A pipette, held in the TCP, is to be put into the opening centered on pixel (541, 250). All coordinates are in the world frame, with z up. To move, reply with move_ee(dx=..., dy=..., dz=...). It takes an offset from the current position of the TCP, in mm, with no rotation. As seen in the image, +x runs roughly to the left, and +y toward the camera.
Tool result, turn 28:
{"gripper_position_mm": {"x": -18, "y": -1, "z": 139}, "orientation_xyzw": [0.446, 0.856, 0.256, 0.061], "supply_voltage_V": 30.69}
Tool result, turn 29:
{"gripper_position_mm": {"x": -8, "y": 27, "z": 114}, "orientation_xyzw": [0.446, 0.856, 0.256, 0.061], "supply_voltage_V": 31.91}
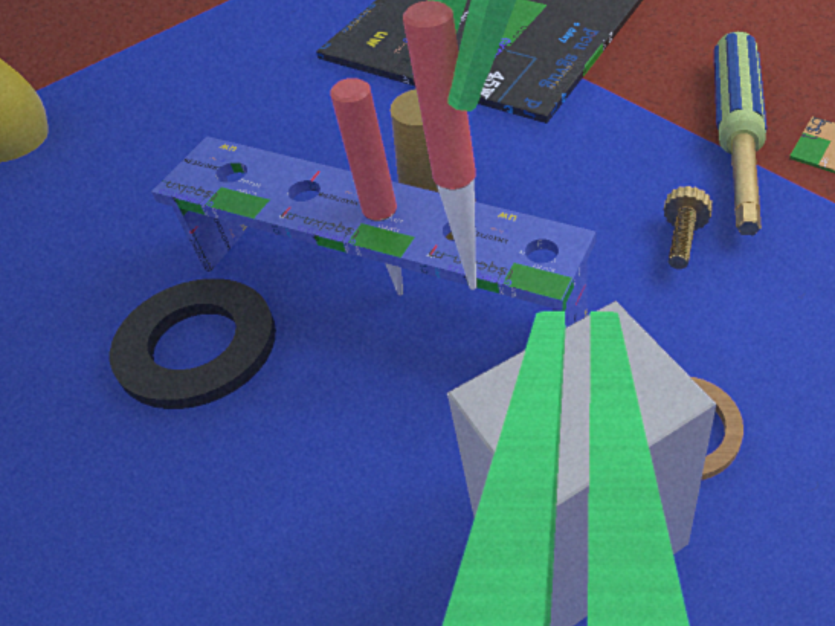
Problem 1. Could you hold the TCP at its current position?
move_ee(dx=0, dy=0, dz=0)
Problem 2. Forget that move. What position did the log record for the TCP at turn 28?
{"x": -18, "y": -1, "z": 139}
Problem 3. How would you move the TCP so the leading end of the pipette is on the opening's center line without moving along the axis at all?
move_ee(dx=-21, dy=-17, dz=0)
